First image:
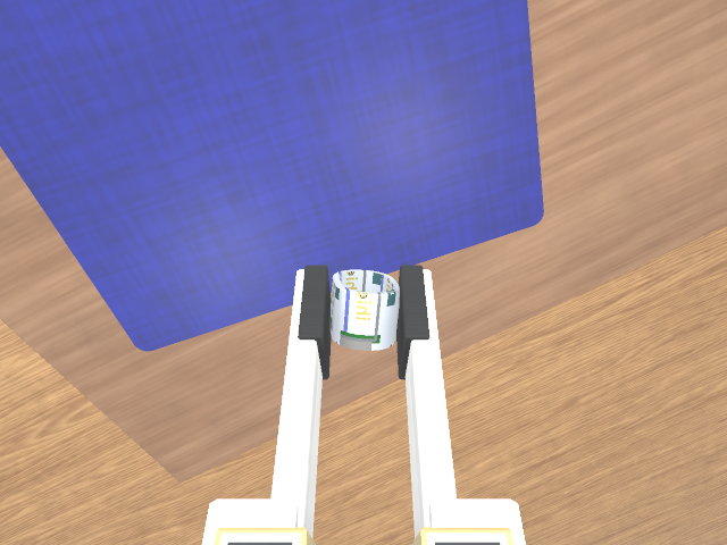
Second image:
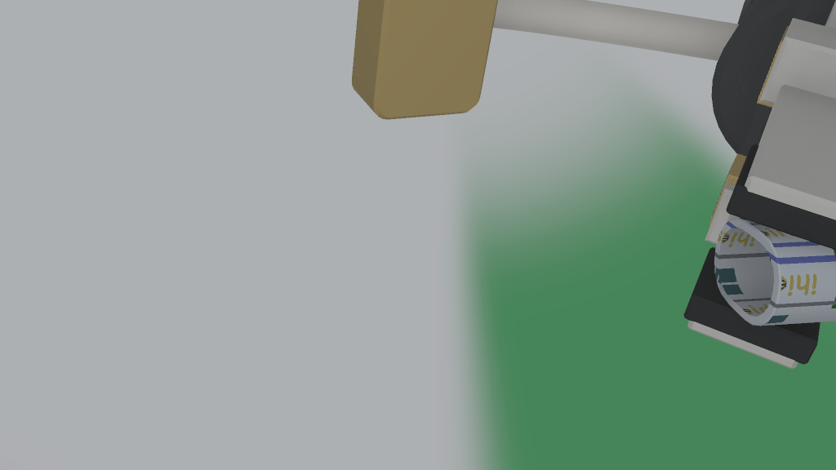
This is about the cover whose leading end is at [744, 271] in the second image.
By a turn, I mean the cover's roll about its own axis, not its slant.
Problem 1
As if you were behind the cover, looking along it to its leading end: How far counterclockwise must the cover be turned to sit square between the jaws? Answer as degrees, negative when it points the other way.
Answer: 10
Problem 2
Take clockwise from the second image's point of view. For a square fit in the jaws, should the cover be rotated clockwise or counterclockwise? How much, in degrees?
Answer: Clockwise, 10 degrees
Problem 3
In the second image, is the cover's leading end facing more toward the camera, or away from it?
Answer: Toward
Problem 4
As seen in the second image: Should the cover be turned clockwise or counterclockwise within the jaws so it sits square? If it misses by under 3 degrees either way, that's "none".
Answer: Clockwise
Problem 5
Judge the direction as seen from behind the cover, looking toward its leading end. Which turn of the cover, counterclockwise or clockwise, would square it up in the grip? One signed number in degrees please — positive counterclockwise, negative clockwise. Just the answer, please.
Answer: 10
